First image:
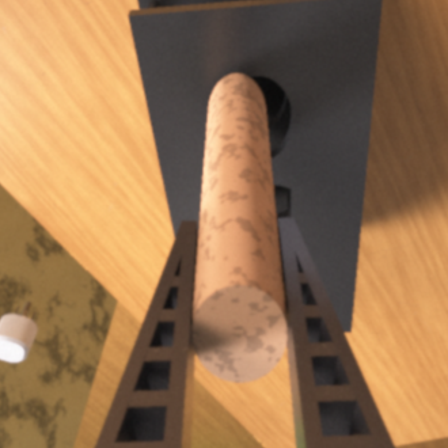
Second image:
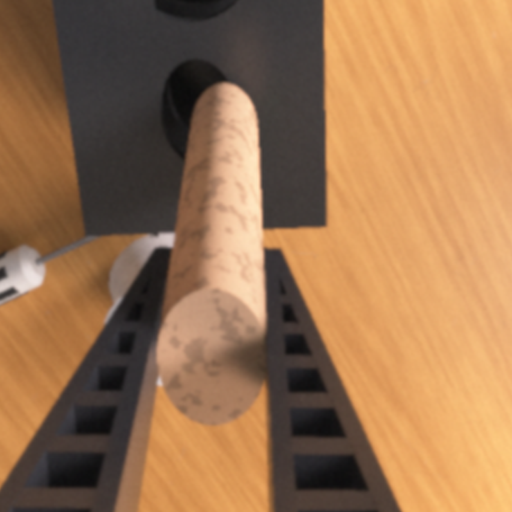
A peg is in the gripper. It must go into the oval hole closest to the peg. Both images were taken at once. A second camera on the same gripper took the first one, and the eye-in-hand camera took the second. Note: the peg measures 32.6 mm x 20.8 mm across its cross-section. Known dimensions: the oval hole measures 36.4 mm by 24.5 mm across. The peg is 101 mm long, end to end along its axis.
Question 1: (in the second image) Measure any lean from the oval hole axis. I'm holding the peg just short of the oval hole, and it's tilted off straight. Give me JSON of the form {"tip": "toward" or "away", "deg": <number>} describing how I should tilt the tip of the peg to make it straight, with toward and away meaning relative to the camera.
{"tip": "away", "deg": 2}
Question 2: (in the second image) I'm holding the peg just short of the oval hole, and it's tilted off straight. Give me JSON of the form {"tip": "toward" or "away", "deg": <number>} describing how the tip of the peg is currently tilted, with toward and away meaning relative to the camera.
{"tip": "toward", "deg": 2}
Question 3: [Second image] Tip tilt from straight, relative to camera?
2° toward the camera.
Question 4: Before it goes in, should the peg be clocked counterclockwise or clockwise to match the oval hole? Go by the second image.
counterclockwise
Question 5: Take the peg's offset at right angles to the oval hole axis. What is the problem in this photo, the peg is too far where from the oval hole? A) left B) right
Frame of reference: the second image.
B
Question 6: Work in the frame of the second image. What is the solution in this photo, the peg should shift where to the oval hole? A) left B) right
A
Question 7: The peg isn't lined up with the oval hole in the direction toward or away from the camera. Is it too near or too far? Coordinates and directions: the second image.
Too far
